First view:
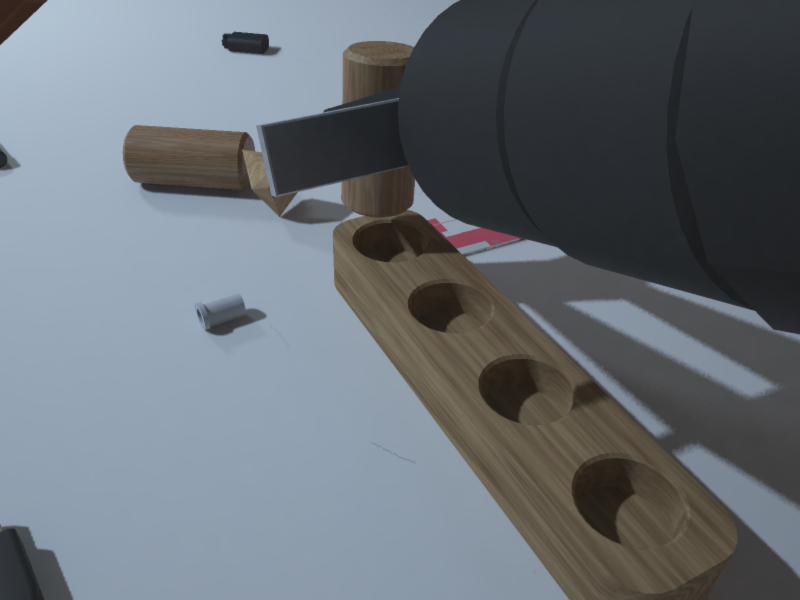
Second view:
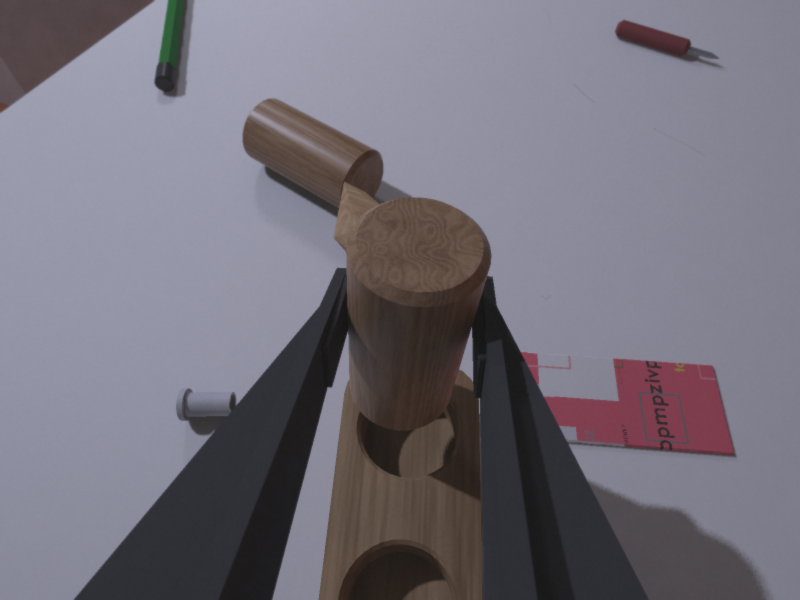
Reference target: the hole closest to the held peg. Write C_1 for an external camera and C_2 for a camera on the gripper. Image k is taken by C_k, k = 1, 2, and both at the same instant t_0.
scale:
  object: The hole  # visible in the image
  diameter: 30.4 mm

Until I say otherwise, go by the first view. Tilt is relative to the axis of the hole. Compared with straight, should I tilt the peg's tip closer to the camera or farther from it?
Farther from the camera.

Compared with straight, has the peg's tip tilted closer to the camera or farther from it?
Closer to the camera.

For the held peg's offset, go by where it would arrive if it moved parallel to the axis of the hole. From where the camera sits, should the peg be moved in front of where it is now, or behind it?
in front

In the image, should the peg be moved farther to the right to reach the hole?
Yes
